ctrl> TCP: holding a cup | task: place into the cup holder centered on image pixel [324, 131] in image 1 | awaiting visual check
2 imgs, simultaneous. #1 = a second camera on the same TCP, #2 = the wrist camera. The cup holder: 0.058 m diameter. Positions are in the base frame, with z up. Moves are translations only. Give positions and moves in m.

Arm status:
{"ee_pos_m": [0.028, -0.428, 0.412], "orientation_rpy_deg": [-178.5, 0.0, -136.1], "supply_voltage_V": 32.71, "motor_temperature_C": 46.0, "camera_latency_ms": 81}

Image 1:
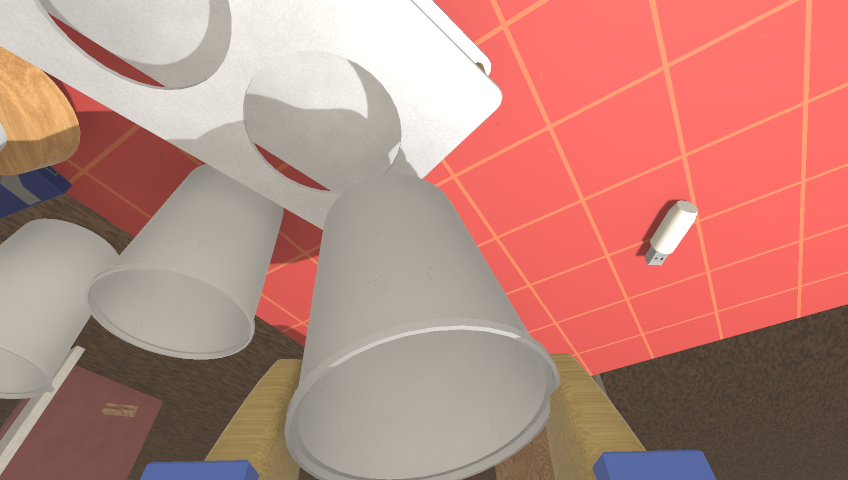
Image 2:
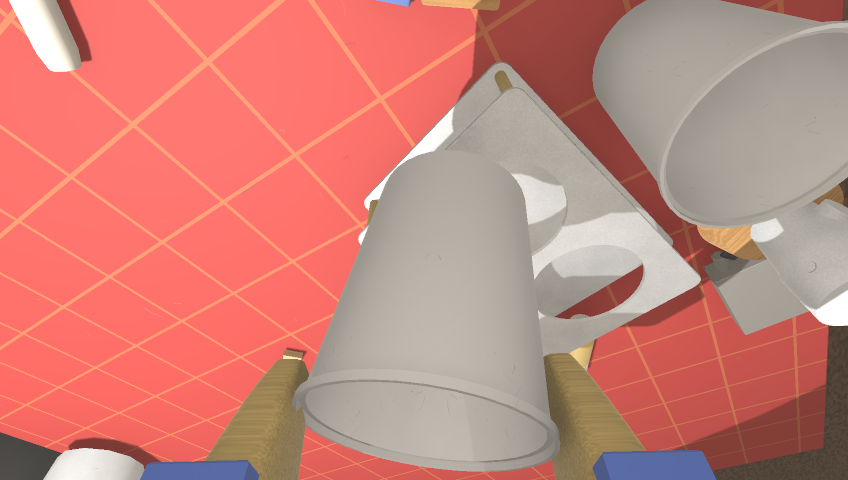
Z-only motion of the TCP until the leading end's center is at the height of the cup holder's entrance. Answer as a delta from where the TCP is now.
[0.000, 0.000, -0.029]
